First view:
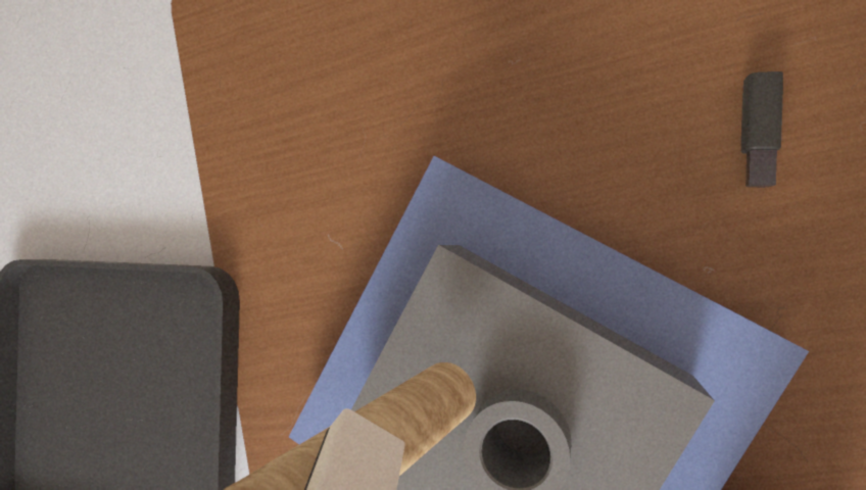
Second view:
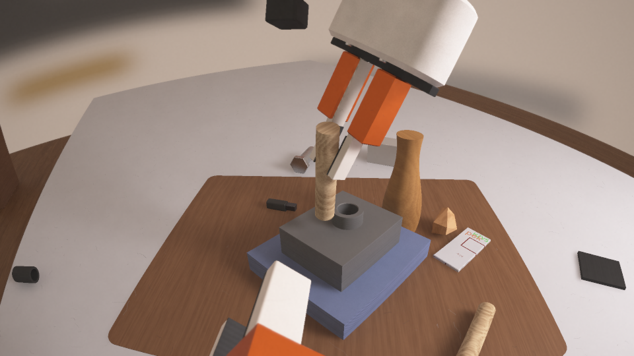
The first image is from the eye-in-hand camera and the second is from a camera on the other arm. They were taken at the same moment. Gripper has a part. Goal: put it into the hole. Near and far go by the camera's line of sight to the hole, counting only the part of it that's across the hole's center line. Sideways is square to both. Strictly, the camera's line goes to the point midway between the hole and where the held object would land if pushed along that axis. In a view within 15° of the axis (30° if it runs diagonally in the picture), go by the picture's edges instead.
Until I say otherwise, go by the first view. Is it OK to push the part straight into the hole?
No. Swing the part's rear end 8° right and 11° towards the camera, pivoting on its tip. Move the part 23.9 mm right and 5.7 mm away from the camera. Then push it straight in.

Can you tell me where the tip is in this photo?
(447, 391)

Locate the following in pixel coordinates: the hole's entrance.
(515, 454)

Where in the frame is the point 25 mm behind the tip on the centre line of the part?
(401, 425)

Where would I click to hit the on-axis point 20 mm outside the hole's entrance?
(505, 484)

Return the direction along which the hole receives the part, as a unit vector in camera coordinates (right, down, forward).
[0.26, 0.00, 0.97]

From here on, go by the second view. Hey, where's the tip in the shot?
(324, 213)

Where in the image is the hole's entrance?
(347, 208)

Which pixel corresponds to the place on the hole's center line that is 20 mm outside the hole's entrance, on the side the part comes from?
(348, 189)

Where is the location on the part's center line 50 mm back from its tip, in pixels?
(326, 168)

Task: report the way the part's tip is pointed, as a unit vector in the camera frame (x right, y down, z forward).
[-0.01, 0.75, 0.66]

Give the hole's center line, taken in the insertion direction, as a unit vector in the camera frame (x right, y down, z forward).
[0.02, 0.88, 0.47]

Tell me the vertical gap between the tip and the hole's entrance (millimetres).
4.0 mm

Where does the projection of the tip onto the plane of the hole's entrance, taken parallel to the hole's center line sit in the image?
(324, 217)

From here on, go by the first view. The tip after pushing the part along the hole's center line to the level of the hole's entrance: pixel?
(451, 388)
